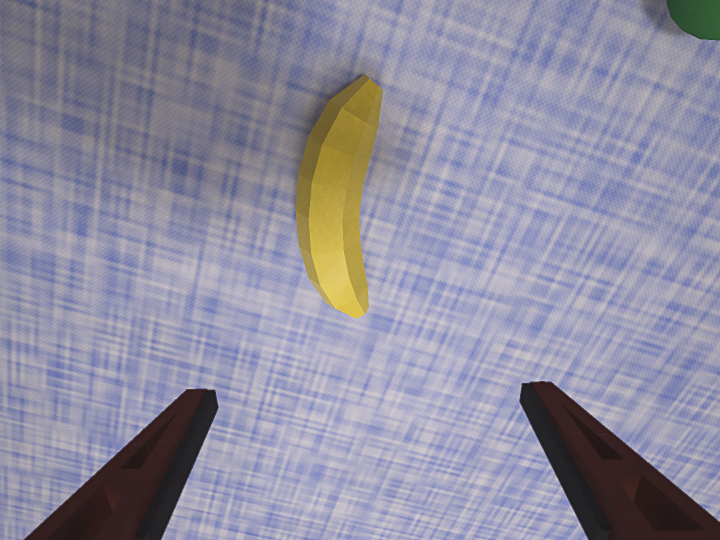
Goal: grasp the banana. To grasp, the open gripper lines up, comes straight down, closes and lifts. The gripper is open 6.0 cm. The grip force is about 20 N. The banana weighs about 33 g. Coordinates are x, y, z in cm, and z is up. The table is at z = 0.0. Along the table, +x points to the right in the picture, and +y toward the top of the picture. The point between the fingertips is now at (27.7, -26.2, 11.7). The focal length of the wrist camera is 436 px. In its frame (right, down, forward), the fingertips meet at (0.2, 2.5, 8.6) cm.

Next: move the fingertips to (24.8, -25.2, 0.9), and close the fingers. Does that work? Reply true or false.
true

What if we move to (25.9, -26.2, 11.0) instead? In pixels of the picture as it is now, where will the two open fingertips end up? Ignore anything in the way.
(141, 377) and (423, 371)

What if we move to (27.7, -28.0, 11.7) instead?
(228, 465) and (507, 459)
